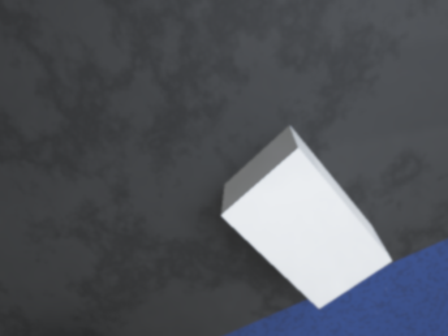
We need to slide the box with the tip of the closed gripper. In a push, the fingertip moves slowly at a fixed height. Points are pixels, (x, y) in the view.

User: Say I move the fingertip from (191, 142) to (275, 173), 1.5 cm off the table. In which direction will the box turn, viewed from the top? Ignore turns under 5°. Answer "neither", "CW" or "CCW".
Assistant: CW
